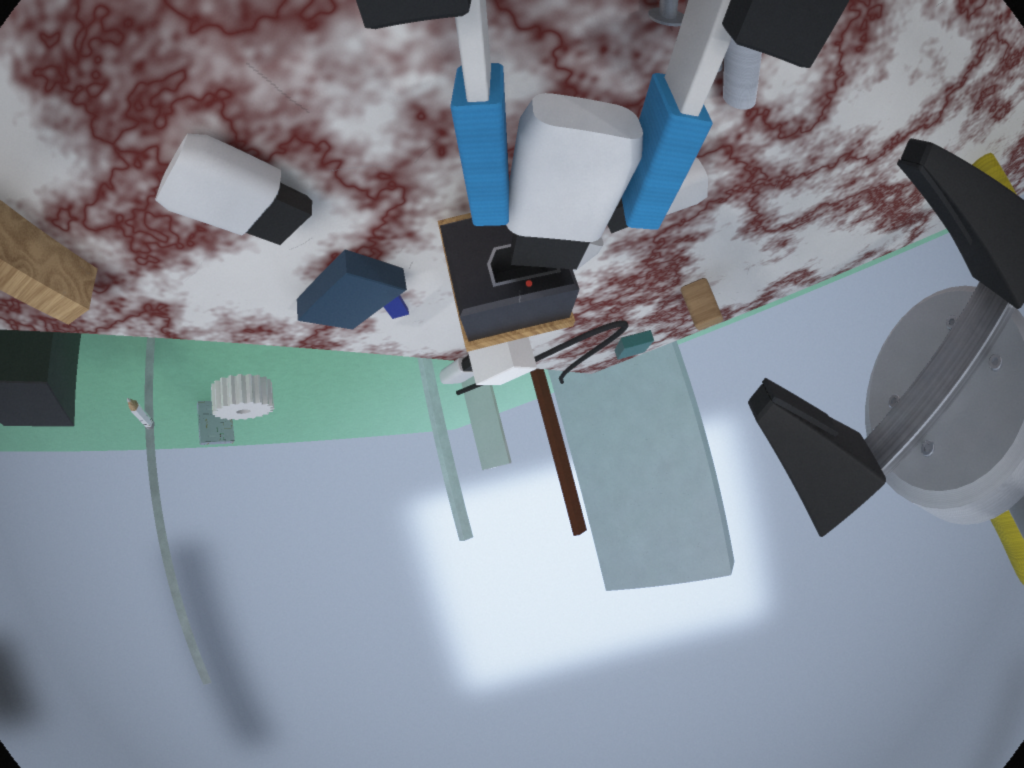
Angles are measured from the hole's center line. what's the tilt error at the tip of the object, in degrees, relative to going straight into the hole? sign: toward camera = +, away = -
+4°

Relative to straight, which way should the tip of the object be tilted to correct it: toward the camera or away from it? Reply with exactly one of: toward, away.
away

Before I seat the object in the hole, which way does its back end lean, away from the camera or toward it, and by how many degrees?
Away from the camera, by 4 degrees.

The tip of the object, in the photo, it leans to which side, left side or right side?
left

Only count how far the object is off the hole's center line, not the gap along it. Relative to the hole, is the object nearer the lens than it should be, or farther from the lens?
Nearer

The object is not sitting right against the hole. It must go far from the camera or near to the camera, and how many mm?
Far from the camera, by 0.6 mm.

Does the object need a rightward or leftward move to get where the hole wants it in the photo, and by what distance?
Leftward, 6.7 mm

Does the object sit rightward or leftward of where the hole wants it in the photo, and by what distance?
Rightward, 6.7 mm

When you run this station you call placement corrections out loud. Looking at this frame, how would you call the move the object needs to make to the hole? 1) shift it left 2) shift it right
1

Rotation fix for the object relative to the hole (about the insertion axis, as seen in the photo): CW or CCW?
CCW
